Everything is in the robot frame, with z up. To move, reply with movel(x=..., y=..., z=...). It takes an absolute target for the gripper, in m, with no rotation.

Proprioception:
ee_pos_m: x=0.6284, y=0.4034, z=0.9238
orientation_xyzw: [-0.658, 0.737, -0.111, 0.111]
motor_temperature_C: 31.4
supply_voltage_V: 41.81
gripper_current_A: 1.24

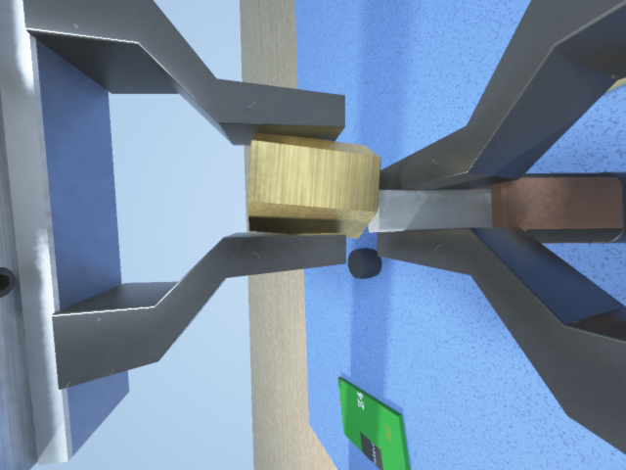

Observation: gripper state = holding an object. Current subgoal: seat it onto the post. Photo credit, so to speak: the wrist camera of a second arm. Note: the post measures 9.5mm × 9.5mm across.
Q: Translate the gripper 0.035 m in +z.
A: movel(x=0.6284, y=0.4034, z=0.9588)
